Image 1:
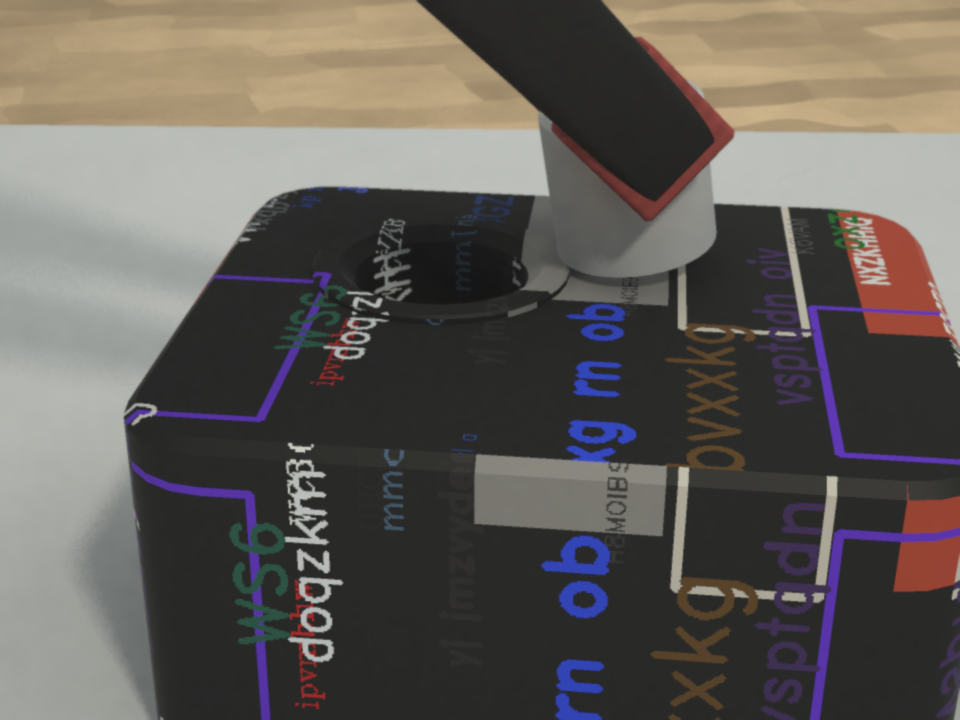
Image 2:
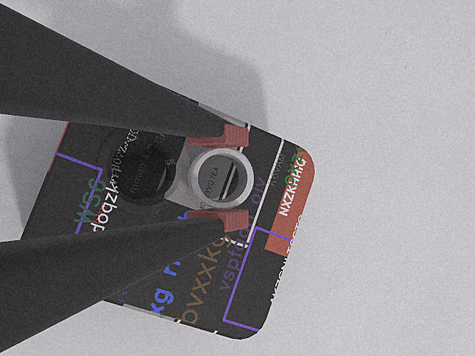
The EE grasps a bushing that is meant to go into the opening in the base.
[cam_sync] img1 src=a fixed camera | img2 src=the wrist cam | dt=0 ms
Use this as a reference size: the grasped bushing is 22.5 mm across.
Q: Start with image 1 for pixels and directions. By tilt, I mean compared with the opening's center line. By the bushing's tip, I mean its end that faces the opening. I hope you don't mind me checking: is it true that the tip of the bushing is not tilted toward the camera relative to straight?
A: Yes

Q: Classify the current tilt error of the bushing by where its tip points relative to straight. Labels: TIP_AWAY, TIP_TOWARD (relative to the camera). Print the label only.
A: TIP_AWAY

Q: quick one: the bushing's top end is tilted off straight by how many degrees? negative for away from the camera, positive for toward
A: +3°

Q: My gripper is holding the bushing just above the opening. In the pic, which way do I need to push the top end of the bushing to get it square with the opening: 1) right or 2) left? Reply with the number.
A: 1

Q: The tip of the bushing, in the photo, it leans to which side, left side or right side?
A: right

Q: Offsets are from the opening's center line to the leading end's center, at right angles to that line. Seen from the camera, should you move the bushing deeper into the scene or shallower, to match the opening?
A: Shallower

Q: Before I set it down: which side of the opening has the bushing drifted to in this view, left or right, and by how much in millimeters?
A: Right, 27.4 millimeters
